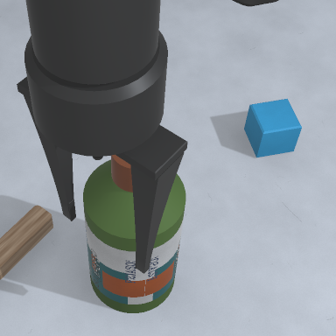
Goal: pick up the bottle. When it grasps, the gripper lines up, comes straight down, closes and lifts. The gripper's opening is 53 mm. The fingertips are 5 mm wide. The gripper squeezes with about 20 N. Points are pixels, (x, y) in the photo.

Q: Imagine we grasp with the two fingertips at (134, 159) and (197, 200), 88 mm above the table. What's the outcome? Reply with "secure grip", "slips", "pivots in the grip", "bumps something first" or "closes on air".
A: slips
